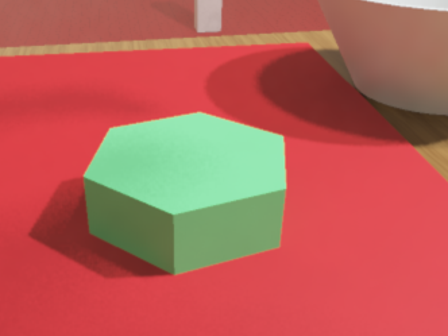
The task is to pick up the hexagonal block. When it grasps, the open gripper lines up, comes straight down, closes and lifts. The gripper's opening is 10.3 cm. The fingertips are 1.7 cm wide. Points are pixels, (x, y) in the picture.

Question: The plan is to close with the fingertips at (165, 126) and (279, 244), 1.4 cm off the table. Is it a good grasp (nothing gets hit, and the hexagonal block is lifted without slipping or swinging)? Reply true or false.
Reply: true
